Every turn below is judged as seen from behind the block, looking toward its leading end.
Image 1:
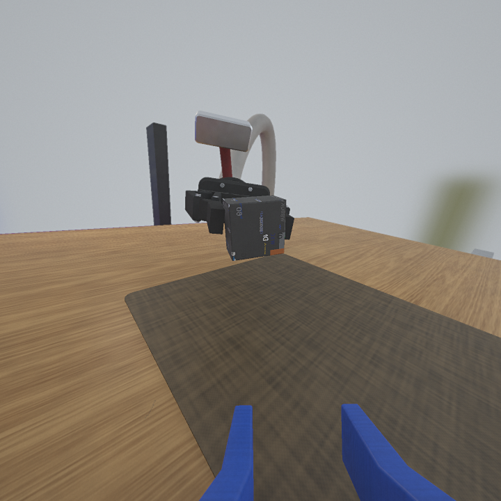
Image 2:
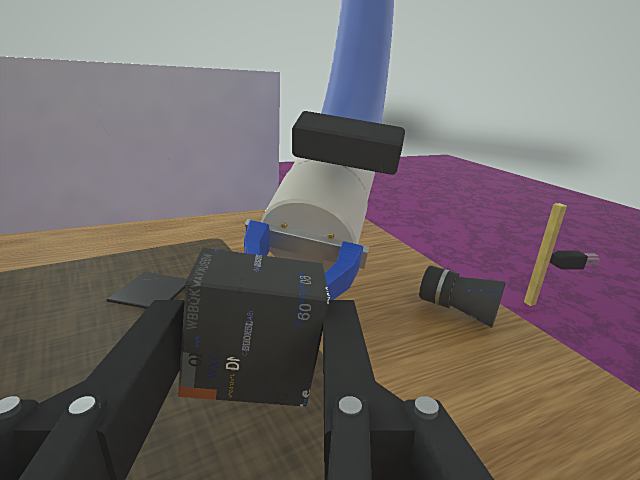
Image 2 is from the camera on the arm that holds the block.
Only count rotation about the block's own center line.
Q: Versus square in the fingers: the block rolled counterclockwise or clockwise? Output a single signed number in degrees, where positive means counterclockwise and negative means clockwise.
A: -10

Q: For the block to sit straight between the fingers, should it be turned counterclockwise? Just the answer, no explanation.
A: Yes

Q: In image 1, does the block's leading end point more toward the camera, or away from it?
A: Toward
